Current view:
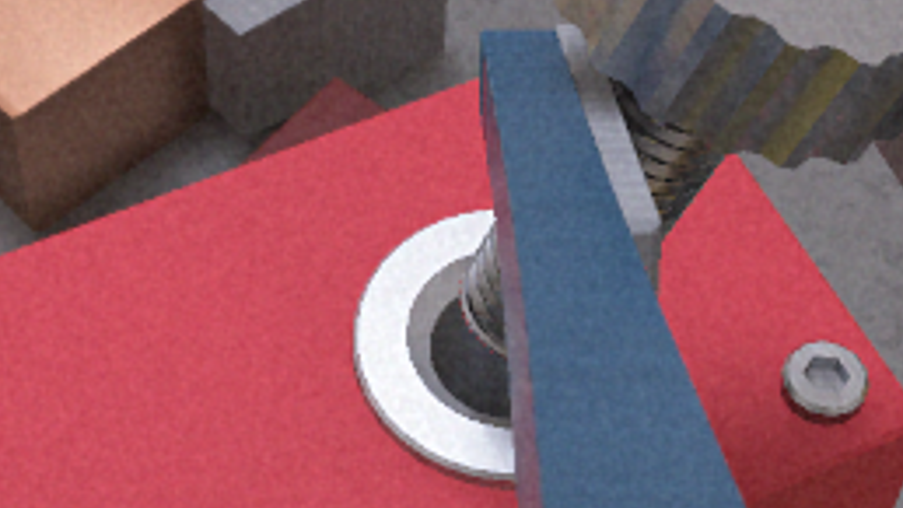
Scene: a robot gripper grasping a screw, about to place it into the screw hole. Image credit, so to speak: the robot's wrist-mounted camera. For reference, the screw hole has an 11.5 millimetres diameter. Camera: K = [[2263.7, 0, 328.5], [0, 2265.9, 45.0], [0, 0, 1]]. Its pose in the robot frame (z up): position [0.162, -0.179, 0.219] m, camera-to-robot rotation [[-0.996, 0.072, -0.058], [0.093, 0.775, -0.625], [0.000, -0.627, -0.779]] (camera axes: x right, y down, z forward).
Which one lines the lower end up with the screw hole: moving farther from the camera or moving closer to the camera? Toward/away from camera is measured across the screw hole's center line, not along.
farther
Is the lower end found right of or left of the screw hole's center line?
right
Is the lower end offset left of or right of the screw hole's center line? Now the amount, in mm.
right, 1 mm
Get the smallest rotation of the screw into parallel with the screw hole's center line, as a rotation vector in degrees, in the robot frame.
[1, 17, 0]
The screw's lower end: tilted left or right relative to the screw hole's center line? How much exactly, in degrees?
left, 17 degrees
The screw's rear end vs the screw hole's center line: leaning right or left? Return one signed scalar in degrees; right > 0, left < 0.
17
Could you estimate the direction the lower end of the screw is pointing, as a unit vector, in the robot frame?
[0.29, -0.03, -0.96]
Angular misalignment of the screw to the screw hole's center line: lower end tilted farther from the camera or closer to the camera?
closer
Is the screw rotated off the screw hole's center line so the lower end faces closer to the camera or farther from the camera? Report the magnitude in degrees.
closer, 3 degrees
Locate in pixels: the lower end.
[523, 308]
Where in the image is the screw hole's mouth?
[510, 336]
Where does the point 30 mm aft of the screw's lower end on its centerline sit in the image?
[702, 48]
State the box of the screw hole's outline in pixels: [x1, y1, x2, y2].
[430, 269, 590, 406]
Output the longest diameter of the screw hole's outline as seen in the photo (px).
160 px
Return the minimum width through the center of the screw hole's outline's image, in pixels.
136 px
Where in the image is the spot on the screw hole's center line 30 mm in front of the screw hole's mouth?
[540, 79]
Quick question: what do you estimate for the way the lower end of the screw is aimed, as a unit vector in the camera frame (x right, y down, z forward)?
[-0.29, 0.60, 0.74]
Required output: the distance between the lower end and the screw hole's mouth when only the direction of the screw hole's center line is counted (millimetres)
6 mm
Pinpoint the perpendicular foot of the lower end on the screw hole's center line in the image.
[516, 287]
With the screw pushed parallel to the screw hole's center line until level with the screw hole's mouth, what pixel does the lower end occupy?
[517, 356]
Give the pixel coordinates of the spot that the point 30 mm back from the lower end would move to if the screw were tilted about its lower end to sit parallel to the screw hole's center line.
[557, 35]
